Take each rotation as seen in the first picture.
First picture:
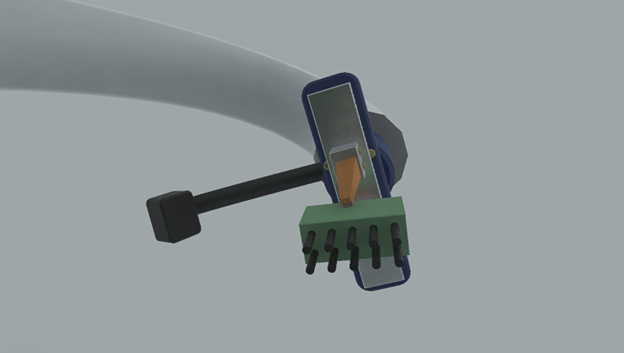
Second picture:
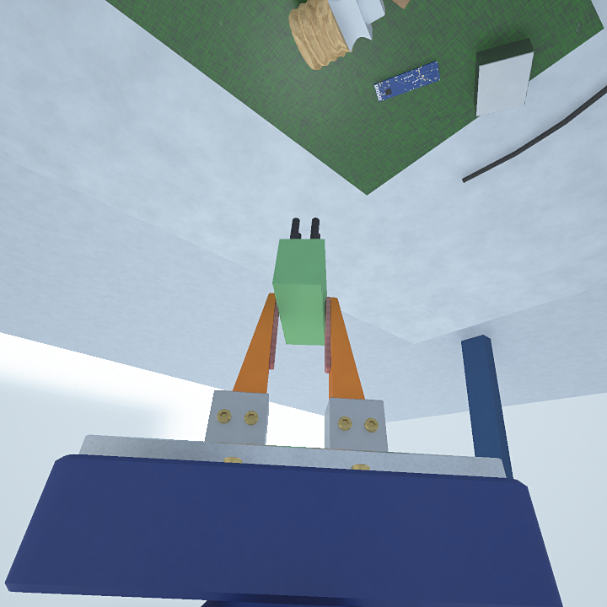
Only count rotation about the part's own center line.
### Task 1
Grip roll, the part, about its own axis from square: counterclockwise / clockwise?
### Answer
clockwise
